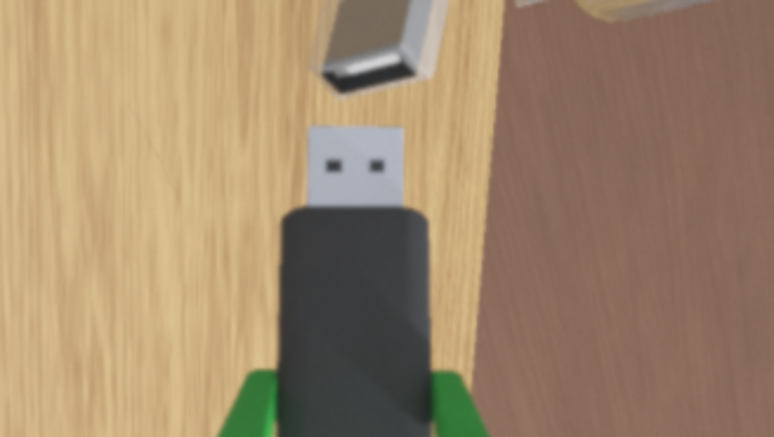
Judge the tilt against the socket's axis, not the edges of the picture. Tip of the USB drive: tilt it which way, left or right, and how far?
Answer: 11° to the right
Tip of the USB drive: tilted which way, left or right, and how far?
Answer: 11° to the left
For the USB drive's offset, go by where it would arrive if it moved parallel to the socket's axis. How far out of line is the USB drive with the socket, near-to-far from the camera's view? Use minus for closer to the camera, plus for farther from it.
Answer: +2 mm
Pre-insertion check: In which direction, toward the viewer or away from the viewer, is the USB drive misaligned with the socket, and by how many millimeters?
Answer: Away from the viewer, 2 mm
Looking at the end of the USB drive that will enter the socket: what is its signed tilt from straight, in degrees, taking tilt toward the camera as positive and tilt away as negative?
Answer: 3°
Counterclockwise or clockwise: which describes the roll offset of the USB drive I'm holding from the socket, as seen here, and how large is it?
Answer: Clockwise, 35°.
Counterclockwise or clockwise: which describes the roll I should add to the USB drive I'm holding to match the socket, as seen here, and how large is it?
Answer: Counterclockwise, 35°.
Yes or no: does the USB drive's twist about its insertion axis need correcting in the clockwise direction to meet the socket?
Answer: No
